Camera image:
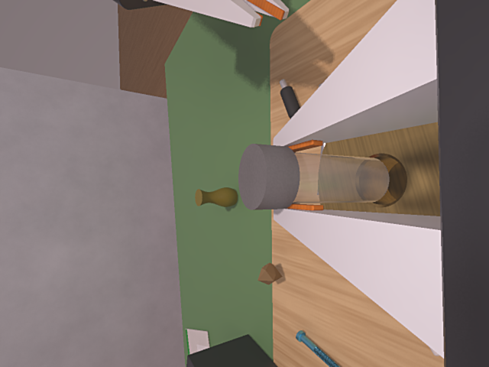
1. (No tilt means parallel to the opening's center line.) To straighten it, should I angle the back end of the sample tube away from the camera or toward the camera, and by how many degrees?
Toward the camera, 10 degrees
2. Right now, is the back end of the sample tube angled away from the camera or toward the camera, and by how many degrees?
Away from the camera, 10 degrees
